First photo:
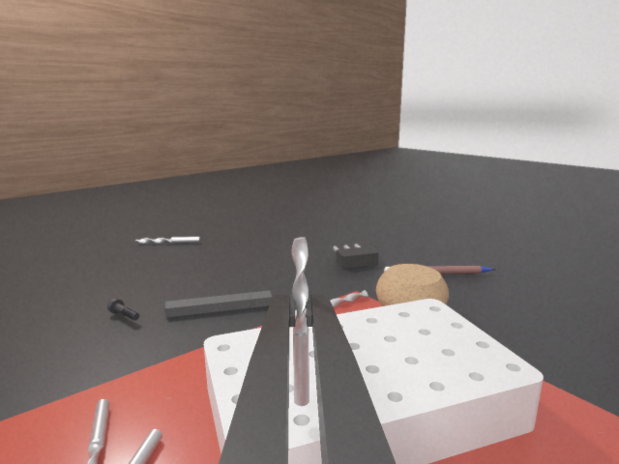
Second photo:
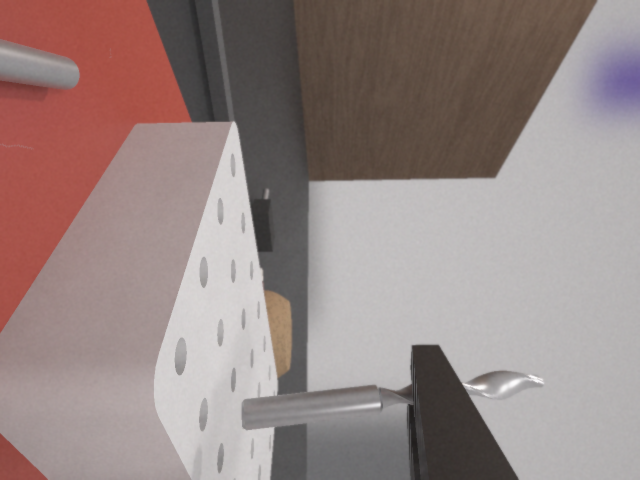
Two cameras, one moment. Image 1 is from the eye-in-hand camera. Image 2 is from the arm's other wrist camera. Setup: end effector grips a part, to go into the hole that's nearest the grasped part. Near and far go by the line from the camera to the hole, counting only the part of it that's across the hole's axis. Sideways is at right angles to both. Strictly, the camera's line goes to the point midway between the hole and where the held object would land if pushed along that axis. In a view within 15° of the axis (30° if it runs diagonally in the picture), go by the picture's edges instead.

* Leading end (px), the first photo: [301, 402]
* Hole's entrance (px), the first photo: [301, 420]
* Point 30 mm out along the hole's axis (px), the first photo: [300, 358]
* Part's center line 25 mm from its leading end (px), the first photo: [301, 346]
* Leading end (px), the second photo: [242, 414]
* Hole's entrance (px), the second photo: [203, 414]
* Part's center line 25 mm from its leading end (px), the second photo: [352, 402]
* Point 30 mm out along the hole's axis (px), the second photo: [338, 413]
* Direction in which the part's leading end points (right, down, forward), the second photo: [-0.99, 0.07, -0.11]
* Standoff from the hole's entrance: 9 mm
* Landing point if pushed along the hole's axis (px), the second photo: [203, 415]
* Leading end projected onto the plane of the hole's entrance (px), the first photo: [302, 420]
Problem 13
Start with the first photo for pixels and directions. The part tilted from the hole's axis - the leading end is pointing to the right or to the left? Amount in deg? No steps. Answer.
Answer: 0.0°
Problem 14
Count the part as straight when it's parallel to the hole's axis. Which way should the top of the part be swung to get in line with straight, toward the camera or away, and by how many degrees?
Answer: Toward the camera, 8.4°
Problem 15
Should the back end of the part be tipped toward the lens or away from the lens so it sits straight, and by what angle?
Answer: Toward the lens, 8.4°
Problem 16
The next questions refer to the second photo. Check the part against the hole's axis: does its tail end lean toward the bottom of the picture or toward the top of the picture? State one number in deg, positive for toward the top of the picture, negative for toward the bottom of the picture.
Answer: 5.9
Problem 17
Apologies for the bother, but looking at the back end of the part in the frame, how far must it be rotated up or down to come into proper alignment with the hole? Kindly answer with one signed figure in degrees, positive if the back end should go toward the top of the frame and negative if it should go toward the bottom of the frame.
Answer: -5.9°
